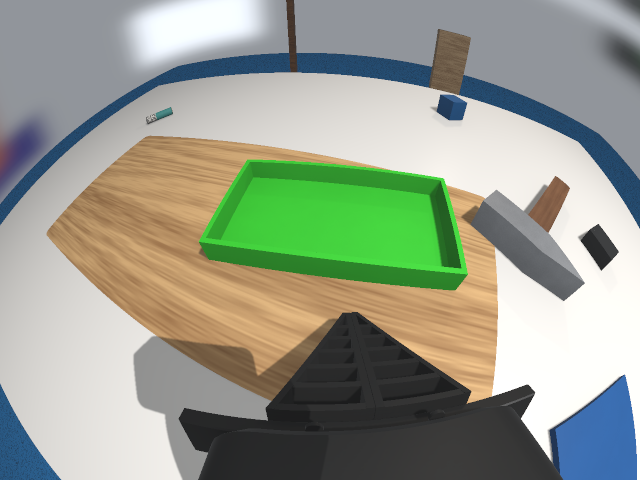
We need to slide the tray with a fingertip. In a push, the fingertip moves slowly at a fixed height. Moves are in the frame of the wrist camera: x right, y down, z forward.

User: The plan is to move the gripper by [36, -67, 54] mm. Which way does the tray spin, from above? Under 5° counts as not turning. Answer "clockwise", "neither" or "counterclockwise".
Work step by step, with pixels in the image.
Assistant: The push goes from [349, 324] to [390, 210].
In the image, it goes mostly up.
The center of mass is at [337, 217]. Projected to the push's height, it's at [337, 211].
The push's line passes right of the center of mass.
Pushing up, right of the center of mass, turns it counterclockwise.
Answer: counterclockwise

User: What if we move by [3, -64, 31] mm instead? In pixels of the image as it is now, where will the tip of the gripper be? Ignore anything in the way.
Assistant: [349, 210]

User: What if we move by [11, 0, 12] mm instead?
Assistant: [365, 317]
